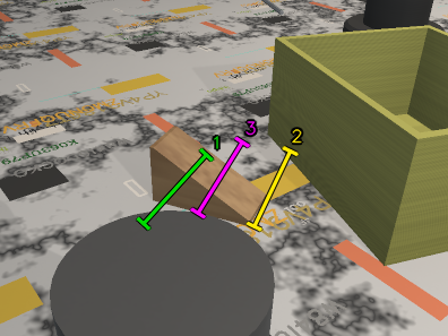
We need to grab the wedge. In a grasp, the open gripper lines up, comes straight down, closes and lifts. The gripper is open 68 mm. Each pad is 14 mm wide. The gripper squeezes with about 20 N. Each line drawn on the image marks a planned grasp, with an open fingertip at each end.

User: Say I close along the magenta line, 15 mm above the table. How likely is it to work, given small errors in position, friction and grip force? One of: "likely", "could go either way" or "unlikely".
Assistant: likely
